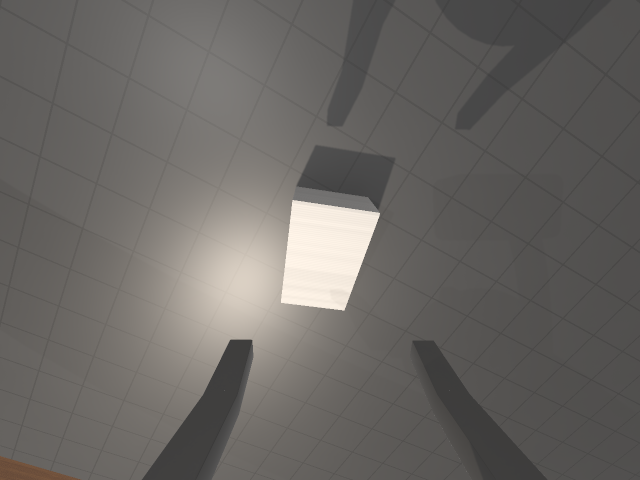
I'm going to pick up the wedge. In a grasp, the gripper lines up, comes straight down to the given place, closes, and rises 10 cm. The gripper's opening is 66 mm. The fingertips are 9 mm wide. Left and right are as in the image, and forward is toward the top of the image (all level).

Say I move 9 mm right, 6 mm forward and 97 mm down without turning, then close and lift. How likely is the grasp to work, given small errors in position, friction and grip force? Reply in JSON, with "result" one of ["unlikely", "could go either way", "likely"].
{"result": "unlikely"}

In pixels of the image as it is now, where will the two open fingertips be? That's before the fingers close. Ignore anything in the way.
(289, 247) and (382, 248)

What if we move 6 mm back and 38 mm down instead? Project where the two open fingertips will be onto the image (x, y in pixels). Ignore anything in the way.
(266, 308) and (388, 309)
